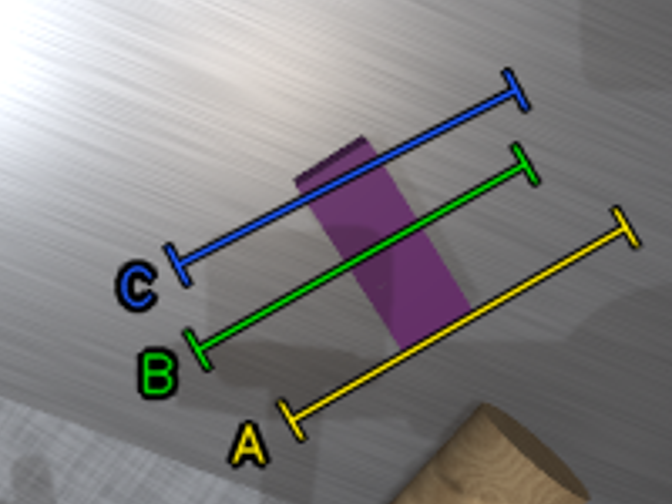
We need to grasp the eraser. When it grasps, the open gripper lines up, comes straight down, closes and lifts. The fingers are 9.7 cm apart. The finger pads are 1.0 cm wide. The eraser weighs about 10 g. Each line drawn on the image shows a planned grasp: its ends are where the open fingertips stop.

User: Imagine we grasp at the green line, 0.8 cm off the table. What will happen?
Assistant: It slips out of the fingers as they lift.
